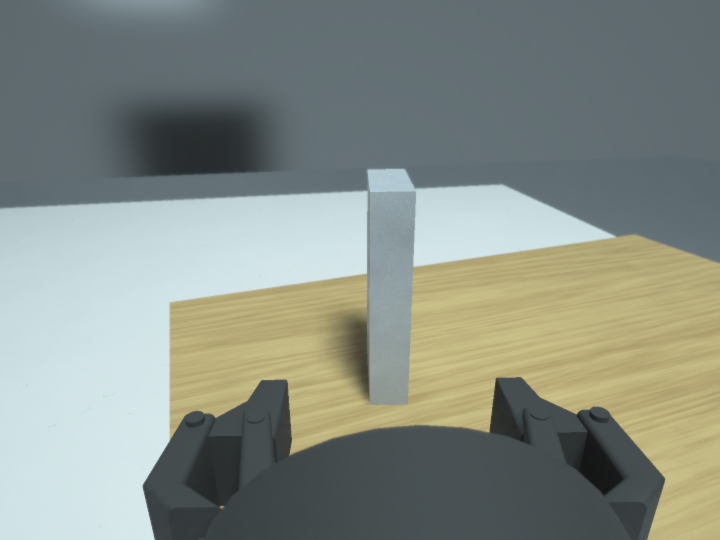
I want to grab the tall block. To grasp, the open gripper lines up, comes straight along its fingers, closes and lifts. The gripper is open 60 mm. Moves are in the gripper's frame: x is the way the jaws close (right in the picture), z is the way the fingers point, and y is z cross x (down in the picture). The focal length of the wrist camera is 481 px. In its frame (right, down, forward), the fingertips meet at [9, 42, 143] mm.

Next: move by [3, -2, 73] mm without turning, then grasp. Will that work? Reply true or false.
true

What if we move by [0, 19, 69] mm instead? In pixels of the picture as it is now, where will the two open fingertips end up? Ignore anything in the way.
[311, 346] and [446, 345]

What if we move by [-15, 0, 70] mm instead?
[275, 306] and [415, 304]

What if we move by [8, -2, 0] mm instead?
[317, 405] and [520, 403]

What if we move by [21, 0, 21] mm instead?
[358, 370] and [535, 368]

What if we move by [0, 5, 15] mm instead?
[296, 394] and [478, 392]

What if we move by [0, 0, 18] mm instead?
[296, 376] and [477, 375]

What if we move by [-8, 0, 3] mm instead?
[265, 405] and [464, 403]
